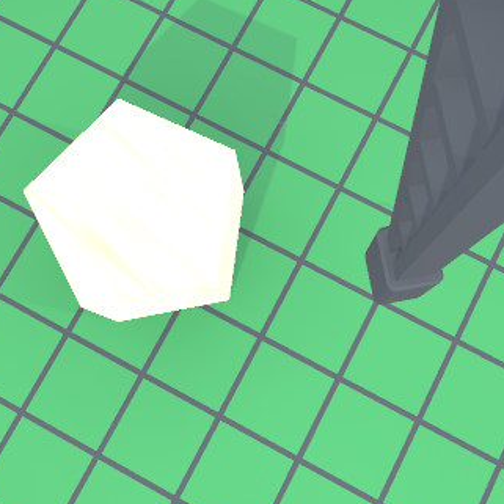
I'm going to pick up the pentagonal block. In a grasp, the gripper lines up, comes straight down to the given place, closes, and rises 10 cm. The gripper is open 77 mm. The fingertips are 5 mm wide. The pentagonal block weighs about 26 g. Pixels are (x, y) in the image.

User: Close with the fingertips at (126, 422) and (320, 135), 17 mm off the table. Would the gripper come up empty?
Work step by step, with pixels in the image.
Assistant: Way in: clear.
The fingers overlap it by 17 mm from their tips.
They only catch its edge, so the first finger pushes it aside.
Answer: Yes.
